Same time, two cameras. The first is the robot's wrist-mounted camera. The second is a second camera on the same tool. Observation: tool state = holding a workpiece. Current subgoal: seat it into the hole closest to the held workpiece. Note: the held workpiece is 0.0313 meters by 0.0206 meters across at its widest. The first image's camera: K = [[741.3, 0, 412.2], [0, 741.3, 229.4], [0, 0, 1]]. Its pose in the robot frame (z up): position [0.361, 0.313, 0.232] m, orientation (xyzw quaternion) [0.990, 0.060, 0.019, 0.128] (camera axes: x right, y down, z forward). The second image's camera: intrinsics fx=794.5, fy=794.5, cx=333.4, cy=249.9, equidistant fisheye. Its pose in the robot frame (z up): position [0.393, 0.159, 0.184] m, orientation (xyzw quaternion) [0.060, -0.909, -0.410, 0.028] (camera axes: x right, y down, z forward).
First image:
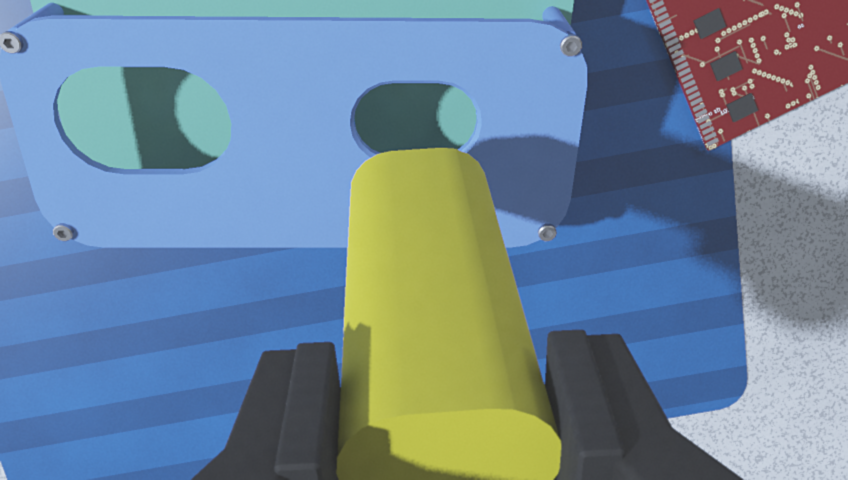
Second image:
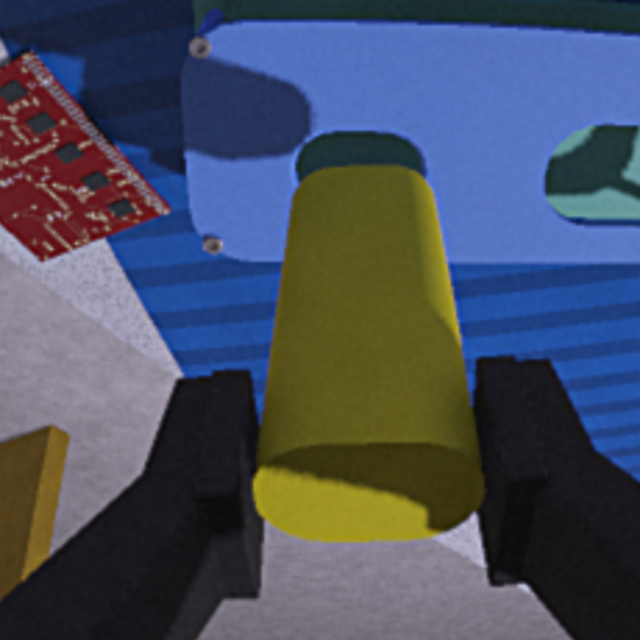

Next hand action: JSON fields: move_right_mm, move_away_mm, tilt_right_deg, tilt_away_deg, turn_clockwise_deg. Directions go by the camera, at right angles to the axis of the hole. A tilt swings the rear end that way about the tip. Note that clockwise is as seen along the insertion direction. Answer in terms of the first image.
{"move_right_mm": 0.2, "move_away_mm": -4.6, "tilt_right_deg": -2, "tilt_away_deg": 0, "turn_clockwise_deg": 4}
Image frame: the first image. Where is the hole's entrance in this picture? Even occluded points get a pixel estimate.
(415, 123)
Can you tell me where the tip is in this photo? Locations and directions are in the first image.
(418, 190)
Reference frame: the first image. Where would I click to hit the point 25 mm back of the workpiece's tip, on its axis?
(425, 249)
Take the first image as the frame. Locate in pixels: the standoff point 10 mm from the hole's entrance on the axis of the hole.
(416, 140)
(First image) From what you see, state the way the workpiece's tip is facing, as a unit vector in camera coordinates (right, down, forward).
[-0.05, -0.52, 0.85]
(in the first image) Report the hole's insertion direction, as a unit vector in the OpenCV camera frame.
[-0.02, -0.53, 0.85]
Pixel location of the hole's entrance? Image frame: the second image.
(358, 172)
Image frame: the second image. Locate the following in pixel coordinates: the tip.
(363, 208)
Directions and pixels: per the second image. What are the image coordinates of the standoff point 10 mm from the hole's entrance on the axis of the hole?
(360, 190)
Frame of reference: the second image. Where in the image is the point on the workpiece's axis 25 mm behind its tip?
(364, 272)
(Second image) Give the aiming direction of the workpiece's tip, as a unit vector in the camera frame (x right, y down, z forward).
[0.02, -0.53, 0.85]
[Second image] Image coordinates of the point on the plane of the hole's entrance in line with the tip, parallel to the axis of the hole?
(358, 155)
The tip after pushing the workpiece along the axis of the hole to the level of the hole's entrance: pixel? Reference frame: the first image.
(415, 139)
